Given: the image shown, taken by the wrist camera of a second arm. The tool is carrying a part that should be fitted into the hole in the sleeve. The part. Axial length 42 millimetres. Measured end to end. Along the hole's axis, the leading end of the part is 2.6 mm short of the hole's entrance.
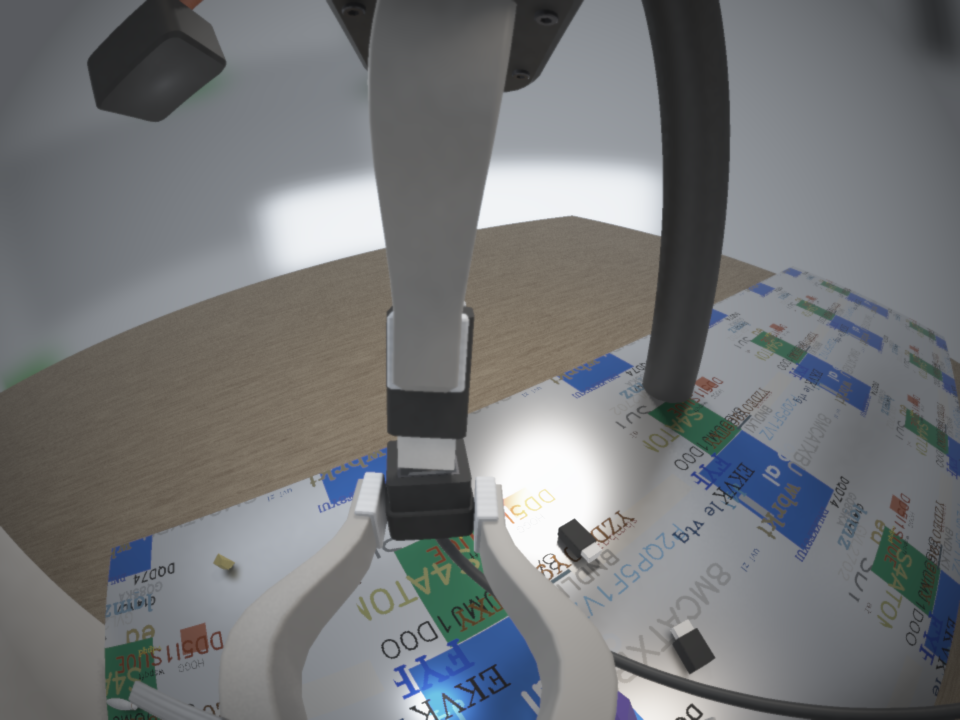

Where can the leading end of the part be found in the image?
(427, 458)

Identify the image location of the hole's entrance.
(427, 460)

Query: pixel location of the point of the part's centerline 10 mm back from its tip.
(427, 427)

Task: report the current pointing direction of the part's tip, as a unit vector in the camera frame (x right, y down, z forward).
[-0.07, 0.94, 0.32]

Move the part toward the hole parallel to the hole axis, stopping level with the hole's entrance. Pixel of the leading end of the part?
(427, 465)

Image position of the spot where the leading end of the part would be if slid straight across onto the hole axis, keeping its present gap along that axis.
(426, 453)

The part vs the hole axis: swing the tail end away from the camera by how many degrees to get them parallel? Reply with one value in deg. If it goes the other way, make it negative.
-11

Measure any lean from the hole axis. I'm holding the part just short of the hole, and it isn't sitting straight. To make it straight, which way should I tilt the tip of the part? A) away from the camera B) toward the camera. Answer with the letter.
A

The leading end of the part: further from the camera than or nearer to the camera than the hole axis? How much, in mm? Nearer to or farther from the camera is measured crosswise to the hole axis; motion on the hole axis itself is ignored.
2.2 mm nearer

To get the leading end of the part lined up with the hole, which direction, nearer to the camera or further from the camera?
Further

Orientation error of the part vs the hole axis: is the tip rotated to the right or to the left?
Left

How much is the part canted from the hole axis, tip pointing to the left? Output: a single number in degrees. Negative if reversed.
3

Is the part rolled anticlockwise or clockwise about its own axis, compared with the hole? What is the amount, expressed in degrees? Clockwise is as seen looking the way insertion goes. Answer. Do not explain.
7° clockwise

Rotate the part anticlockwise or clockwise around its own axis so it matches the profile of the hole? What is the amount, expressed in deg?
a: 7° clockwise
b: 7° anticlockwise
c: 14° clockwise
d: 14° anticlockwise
b

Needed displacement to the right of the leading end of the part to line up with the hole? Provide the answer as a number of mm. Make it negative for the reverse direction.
0.0
